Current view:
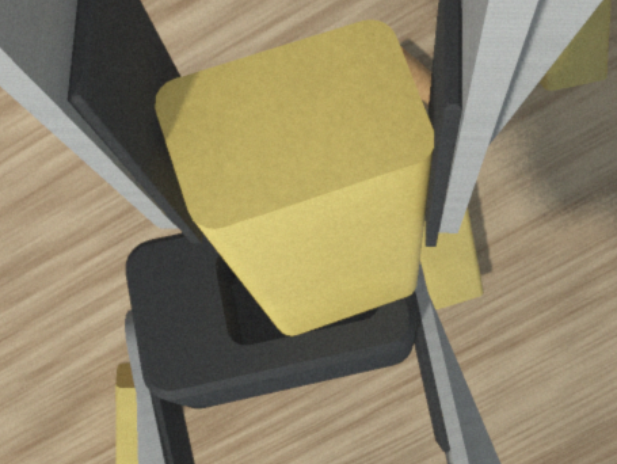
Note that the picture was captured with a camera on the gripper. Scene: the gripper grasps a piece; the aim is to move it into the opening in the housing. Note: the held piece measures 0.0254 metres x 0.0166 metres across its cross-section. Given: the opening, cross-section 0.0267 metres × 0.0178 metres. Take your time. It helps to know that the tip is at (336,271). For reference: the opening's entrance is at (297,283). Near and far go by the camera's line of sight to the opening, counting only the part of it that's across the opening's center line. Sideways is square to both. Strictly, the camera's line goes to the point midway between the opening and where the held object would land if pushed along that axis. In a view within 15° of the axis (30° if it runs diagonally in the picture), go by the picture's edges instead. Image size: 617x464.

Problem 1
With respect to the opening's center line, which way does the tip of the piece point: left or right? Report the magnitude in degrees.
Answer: 0°
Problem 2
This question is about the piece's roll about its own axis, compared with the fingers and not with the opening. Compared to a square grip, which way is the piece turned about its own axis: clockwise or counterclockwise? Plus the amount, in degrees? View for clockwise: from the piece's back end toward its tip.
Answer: Counterclockwise, 20°
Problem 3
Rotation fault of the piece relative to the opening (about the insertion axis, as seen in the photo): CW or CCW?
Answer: CCW
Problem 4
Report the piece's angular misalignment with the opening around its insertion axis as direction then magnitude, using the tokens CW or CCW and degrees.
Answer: CCW 7
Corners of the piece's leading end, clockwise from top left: (252,251), (389,205), (421,291), (281,340)
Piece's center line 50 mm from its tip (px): (305,158)
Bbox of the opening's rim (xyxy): [212, 219, 383, 349]
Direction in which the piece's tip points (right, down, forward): [-0.03, 0.20, 0.98]
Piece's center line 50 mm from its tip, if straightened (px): (305,158)
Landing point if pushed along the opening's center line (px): (336,271)
